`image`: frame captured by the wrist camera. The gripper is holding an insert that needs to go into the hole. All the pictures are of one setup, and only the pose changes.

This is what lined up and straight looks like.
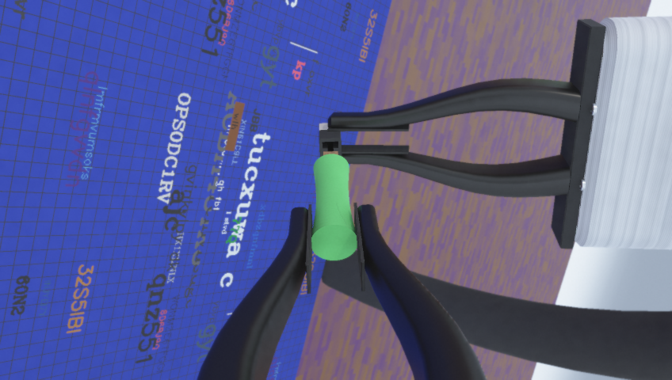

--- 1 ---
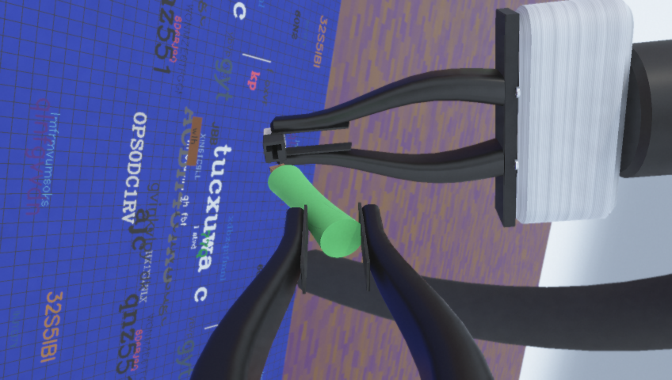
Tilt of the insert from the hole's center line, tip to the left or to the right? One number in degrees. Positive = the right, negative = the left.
-16
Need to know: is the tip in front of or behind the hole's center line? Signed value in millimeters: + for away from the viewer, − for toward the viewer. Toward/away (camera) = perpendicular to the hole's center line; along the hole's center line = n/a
+0.7
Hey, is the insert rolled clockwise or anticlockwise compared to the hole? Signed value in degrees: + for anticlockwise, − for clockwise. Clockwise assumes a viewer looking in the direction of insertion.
+1
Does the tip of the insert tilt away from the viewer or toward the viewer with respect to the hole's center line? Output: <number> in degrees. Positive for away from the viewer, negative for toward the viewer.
+4
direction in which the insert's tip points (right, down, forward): [-0.37, -0.31, 0.88]
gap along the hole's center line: 23.3 mm

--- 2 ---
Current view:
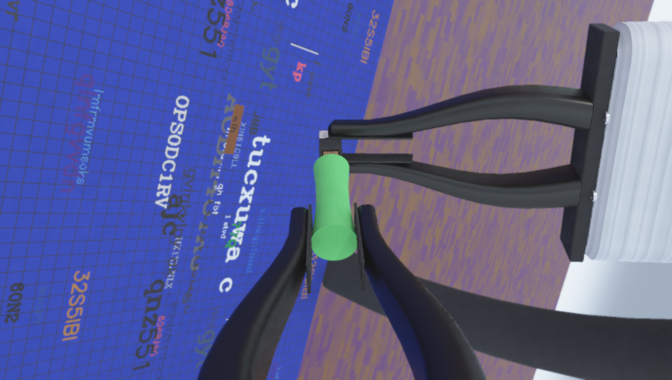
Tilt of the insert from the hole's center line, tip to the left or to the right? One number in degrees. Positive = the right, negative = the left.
0
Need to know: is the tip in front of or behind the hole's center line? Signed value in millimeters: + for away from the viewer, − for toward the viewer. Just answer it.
-0.2
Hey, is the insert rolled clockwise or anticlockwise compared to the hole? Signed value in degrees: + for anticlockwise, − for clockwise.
0
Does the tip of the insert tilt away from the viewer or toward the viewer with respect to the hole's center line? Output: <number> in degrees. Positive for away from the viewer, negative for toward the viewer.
0
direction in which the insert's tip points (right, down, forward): [-0.02, -0.41, 0.91]
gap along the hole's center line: 0.2 mm

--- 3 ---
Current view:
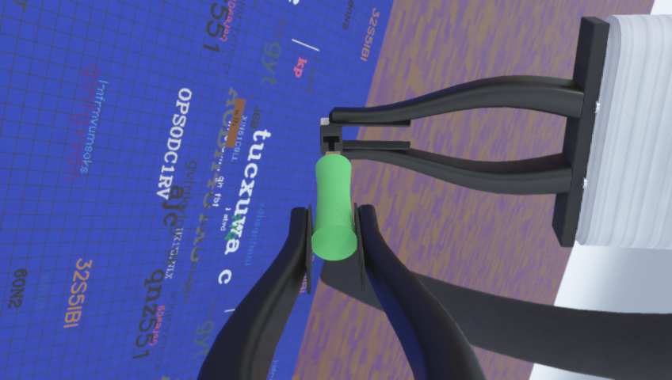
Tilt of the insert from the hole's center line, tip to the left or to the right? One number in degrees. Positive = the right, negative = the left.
+1
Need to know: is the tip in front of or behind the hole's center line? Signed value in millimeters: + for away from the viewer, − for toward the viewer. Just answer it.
+2.6
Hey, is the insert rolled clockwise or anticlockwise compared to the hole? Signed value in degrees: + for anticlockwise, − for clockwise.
+1
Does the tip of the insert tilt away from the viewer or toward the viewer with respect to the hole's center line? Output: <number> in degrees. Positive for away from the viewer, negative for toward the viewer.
0
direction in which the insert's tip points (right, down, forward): [-0.01, -0.41, 0.91]
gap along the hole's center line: 11.1 mm

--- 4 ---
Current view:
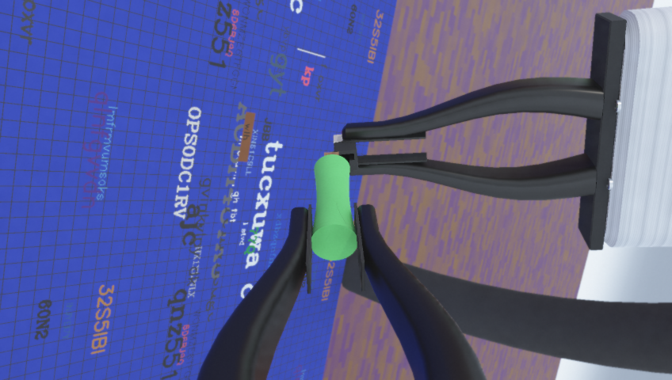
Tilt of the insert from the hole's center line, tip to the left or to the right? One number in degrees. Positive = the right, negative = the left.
0
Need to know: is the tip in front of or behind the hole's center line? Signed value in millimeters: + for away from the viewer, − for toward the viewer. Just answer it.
-3.1
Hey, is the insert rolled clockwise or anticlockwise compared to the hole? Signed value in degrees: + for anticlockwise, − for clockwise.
-2
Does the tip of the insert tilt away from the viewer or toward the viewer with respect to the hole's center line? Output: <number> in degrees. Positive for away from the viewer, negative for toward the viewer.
0
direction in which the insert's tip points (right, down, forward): [-0.02, -0.41, 0.91]
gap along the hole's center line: 3.1 mm

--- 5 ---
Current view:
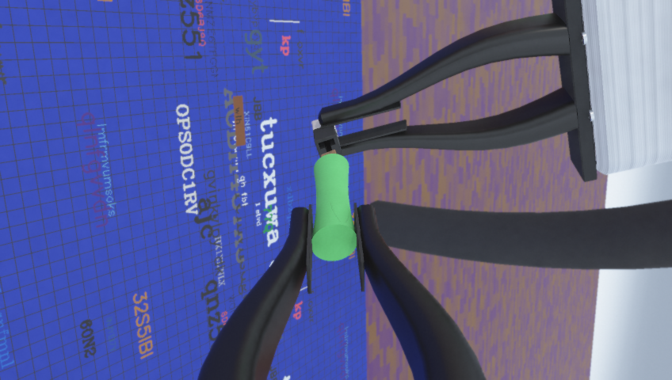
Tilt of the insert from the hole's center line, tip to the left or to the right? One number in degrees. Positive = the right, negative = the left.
+3
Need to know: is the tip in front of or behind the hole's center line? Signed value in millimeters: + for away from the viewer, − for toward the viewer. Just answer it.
+1.4
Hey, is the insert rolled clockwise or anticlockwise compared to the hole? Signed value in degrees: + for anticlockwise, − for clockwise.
+5
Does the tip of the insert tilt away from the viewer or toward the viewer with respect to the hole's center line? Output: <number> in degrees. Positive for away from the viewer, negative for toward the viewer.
+5
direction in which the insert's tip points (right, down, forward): [-0.02, -0.41, 0.91]
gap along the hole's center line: 7.8 mm

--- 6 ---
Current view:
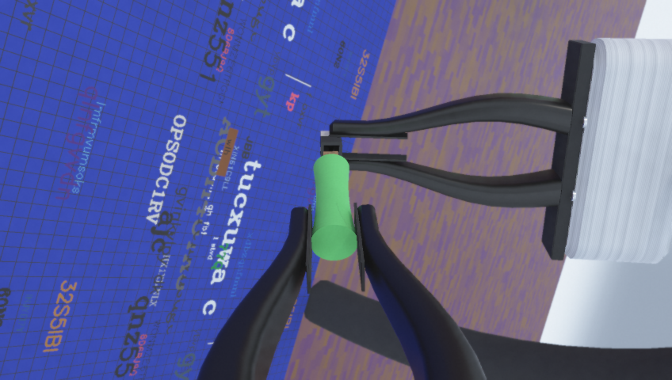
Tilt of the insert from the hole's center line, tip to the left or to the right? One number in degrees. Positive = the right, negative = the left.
+2
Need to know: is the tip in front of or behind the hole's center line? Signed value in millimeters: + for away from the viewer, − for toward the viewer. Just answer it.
-2.6
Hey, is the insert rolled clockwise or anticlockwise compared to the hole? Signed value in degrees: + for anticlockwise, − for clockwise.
+3
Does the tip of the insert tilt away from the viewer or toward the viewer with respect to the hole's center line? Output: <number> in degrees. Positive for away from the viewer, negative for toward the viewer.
-5
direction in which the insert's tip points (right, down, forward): [-0.02, -0.41, 0.91]
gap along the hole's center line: 17.6 mm

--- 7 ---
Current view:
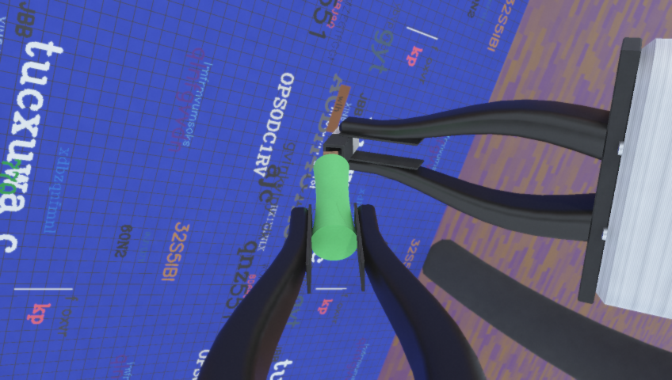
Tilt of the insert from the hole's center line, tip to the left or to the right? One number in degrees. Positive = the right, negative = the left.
-19
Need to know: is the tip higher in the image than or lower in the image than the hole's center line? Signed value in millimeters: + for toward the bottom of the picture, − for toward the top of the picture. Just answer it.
-0.2
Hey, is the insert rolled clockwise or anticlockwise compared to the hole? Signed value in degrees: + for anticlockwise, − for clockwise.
0
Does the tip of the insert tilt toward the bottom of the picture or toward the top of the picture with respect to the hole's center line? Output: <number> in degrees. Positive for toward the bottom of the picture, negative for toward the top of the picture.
+3
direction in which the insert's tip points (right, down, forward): [-0.02, -0.41, 0.91]
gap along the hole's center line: 3.7 mm
